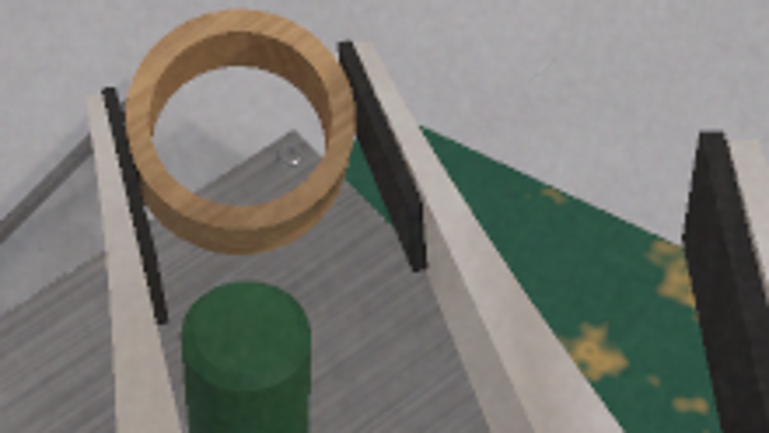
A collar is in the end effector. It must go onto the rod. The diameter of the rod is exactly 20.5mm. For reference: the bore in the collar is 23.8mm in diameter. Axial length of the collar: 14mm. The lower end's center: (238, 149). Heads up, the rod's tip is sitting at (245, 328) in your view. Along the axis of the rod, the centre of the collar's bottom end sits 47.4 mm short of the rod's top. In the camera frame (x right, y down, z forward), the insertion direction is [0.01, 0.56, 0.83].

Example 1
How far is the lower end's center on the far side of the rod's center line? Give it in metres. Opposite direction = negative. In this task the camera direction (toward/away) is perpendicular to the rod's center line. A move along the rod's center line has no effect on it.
-0.0008
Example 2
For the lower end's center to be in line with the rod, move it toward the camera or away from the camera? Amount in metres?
Away, 0.0008 m
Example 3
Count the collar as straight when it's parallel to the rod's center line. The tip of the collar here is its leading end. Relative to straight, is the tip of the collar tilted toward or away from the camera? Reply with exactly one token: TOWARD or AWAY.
AWAY
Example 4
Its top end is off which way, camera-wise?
Toward the camera.
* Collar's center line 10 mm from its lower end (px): (239, 127)
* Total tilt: 21°
